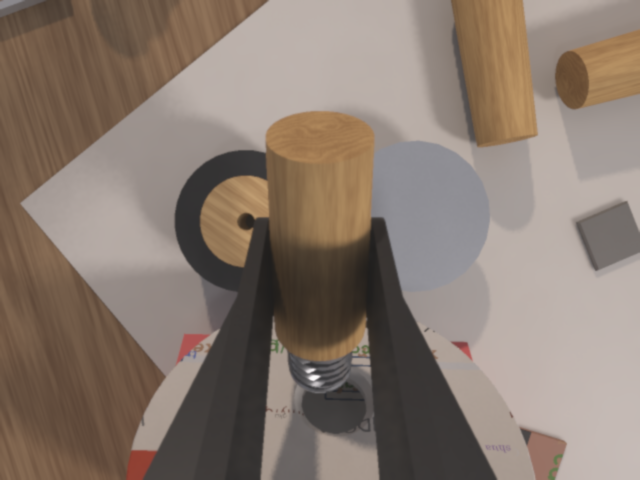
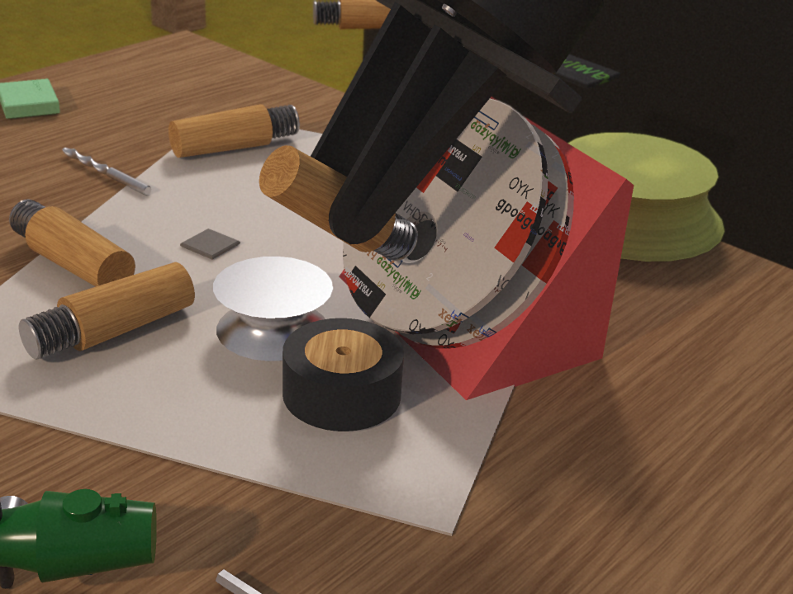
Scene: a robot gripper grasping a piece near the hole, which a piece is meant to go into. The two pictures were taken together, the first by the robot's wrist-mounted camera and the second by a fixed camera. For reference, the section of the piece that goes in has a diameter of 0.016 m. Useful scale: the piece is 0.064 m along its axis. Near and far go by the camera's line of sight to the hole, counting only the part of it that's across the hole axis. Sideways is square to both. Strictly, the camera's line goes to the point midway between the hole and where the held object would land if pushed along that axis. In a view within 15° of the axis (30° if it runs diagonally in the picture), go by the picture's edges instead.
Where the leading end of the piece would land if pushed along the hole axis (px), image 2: (416, 249)
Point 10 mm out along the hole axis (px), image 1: (337, 375)

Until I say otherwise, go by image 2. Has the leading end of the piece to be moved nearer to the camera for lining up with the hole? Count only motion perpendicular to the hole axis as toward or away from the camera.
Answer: No

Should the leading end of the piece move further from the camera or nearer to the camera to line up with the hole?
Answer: Further
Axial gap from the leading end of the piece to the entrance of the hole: 8.2 mm
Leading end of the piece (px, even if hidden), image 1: (320, 366)
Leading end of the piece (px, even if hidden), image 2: (401, 241)
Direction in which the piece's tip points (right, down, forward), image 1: [0.00, 0.76, 0.64]
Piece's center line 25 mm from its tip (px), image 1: (320, 297)

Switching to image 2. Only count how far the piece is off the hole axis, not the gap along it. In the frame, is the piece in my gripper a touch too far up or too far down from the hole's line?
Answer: down

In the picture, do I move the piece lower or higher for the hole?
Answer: Move it higher in the picture.
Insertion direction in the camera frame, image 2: [0.65, 0.34, 0.68]
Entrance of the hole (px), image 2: (415, 237)
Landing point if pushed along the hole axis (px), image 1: (318, 385)
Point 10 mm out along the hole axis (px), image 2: (398, 226)

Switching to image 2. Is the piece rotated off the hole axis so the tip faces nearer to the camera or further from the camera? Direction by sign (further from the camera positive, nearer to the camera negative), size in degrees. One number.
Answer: 2.4

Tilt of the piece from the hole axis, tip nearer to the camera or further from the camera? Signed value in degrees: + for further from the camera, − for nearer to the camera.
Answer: 2.4
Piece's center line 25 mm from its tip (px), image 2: (357, 216)
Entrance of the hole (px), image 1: (334, 398)

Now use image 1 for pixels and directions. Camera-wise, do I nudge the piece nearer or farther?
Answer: nearer
